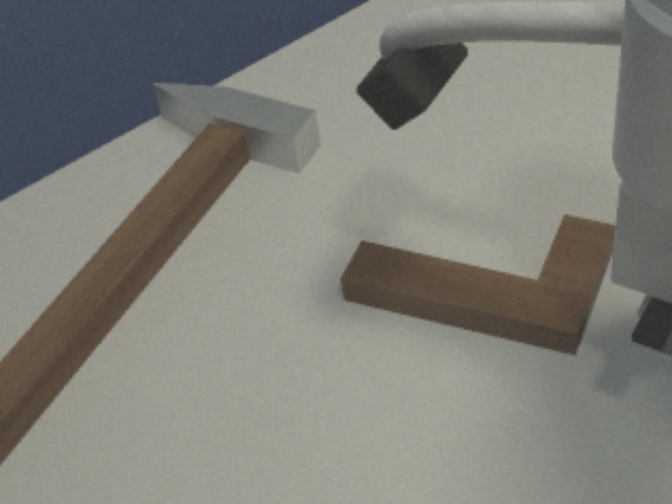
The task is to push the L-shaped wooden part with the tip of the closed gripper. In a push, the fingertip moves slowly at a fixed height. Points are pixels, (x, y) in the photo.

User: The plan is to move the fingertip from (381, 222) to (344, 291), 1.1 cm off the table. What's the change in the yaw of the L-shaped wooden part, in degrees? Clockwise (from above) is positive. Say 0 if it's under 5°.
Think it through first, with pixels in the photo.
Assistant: In the photo, it goes mostly down.
The center of mass is at (497, 286). Projected to the push's height, it's at (497, 281).
The push's line passes left of the center of mass.
Pushing down, left of the center of mass, turns it counterclockwise.
Answer: -23
